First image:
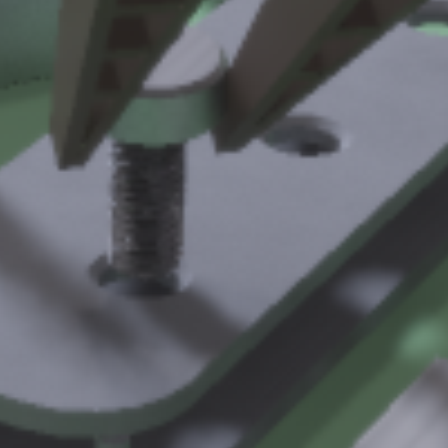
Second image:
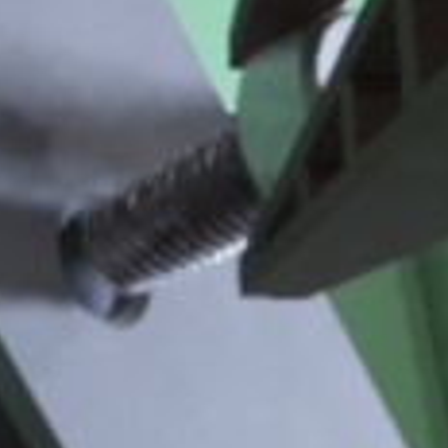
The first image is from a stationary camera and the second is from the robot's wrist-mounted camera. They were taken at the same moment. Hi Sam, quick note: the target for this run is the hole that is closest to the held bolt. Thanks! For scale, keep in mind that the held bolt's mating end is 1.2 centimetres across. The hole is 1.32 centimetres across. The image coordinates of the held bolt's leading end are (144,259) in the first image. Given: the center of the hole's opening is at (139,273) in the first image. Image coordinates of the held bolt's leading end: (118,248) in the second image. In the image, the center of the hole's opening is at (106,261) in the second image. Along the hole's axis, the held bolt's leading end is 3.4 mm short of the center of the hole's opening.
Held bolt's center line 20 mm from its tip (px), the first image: (148,151)

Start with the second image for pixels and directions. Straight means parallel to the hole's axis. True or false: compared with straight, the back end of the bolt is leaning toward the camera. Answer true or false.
true

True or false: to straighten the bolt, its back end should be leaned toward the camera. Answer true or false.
false
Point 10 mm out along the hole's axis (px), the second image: (174,236)
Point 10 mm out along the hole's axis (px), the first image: (143,216)
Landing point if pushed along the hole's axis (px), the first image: (143,278)

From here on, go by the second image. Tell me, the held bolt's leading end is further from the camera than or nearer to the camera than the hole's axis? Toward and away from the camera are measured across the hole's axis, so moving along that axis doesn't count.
Nearer
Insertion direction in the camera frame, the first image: [-0.04, 0.88, 0.48]
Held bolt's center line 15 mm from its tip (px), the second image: (216,199)
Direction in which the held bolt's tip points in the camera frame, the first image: [-0.02, 0.82, 0.57]
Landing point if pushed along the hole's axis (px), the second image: (95,256)
